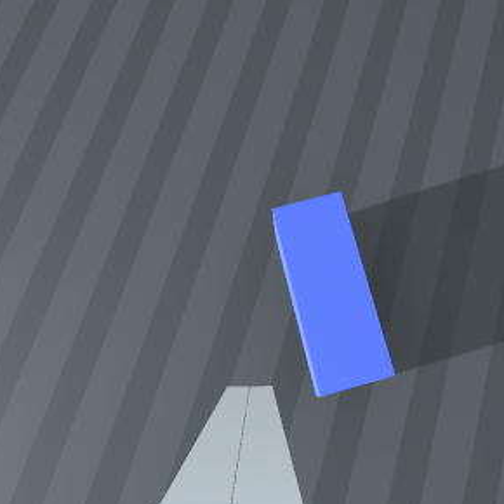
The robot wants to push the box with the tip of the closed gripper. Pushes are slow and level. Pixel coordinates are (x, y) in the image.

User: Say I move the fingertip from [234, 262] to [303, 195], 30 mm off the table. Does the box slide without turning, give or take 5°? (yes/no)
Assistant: no
